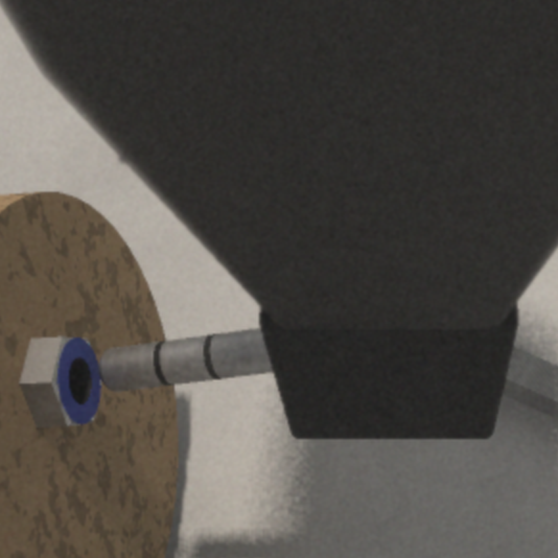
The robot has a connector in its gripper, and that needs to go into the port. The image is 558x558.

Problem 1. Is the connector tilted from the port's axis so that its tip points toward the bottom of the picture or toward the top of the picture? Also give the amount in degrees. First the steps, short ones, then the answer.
Tip at (107, 371)
20 mm back along its center line: (237, 354)
If it were straight, that would be at (242, 363)
The difference has a component of 9.9 px toward the top of the picture
At about 7.14 px/mm, that's 9.9 / 7.14 = 1.4 mm
Its back end leans asin(1.4 / 20) = 4° that way, so its tip points toward the bottom of the picture
Answer: down, 4°
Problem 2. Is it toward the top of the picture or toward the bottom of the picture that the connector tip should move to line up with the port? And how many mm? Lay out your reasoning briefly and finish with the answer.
Tip at (107, 371), port at (80, 380)
Gap along the axis ≈ 2.2 mm
Pushed straight in, it lands at (92, 371)
Its miss has a component of 8.3 px toward the top of the picture
Scale that way ≈ 7.06 px/mm
Offset = 8.3 / 7.06 = 1.2 mm
Answer: down, 1.2 mm
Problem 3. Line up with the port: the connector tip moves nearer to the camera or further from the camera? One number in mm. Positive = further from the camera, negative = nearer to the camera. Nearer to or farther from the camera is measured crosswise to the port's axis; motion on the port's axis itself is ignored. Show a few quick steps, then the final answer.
Tip at (107, 371), port at (80, 380)
Gap along the axis ≈ 2.2 mm
Pushed straight in, it lands at (92, 371)
Its miss has a component of 12.9 px further from the camera
Scale that way ≈ 3.41 px/mm
Offset = 12.9 / 3.41 = 3.8 mm
Answer: -3.8
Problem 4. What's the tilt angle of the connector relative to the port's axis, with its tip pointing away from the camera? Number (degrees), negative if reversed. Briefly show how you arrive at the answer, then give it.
If it were straight, the connector would be seen about 65° from end-on
It's seen about 59° from end-on
Its back end leans 65 - 59 = 6° nearer to the camera, so its tip points further from the camera
Answer: 6
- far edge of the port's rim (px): (91, 380)
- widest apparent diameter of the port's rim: 48 px
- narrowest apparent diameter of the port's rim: 23 px
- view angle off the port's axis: 63°
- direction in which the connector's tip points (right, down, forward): [-0.97, 0.11, 0.19]
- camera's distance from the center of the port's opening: 12.1 cm
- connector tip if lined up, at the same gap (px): (95, 380)
